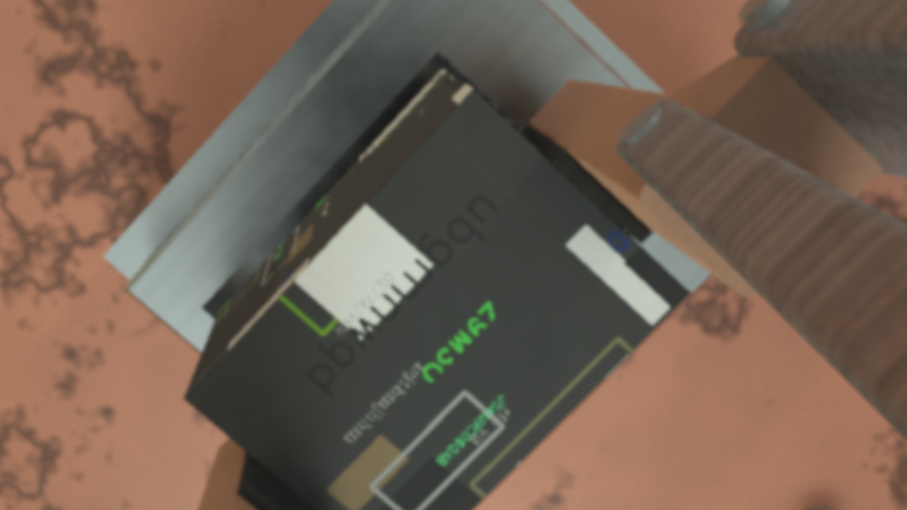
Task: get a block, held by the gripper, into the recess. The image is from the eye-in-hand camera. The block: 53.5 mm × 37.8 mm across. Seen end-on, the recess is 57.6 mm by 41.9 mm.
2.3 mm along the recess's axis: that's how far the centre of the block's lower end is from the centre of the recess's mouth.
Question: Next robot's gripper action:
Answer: It's lined up and straight, so slide it straight in.
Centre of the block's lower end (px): [413, 269]
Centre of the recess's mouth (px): [410, 266]
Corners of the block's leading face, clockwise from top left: [442, 68], [611, 227], [387, 455], [218, 310]
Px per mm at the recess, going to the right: 6.1
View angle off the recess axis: 15 degrees
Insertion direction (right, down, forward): [0.00, -0.18, 0.98]
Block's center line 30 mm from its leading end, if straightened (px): [428, 326]
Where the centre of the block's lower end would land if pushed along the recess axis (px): [412, 265]
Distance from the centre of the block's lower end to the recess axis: 0.3 mm
